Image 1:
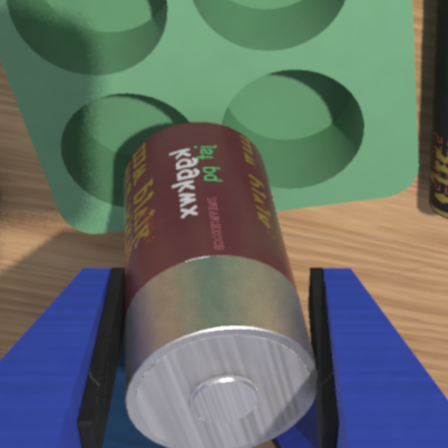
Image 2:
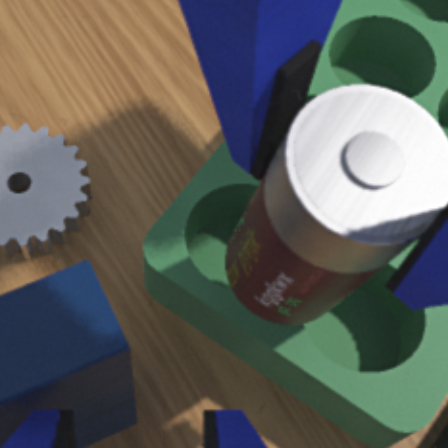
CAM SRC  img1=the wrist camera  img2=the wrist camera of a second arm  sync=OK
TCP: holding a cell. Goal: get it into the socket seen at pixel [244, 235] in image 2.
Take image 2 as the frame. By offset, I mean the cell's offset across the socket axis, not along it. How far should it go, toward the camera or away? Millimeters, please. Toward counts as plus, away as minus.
-8.7 mm
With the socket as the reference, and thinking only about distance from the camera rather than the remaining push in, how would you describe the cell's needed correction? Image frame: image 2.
Further from the camera
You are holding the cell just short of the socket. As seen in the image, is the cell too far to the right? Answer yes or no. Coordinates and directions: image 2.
Yes
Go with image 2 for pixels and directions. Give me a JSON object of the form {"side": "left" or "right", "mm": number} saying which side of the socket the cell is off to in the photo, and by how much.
{"side": "right", "mm": 13.1}
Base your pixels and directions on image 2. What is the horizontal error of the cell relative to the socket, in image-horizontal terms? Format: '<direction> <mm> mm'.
right 13.1 mm
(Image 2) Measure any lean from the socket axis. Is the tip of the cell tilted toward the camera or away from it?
away
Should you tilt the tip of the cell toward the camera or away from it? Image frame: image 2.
toward
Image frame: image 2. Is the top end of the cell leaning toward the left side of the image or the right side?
Right side
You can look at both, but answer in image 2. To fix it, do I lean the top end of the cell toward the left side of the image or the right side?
Left side
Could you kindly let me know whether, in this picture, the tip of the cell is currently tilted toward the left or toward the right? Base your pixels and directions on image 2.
The tip is tilted toward the left.
